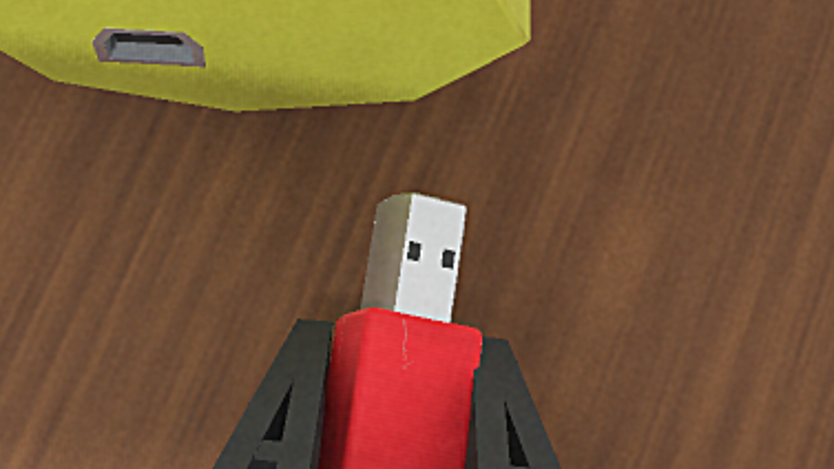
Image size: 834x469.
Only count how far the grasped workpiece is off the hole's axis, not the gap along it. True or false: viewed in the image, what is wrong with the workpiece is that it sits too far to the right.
True

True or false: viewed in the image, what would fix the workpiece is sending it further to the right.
False

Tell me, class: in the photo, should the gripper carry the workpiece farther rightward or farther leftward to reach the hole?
It should carry it farther leftward.

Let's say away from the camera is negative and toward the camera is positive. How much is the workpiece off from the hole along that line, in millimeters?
-8 mm

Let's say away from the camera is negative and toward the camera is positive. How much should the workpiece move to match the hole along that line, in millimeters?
+8 mm

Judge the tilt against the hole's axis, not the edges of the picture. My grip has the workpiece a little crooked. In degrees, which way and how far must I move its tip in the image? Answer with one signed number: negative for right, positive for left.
7°

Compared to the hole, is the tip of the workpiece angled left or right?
Right.
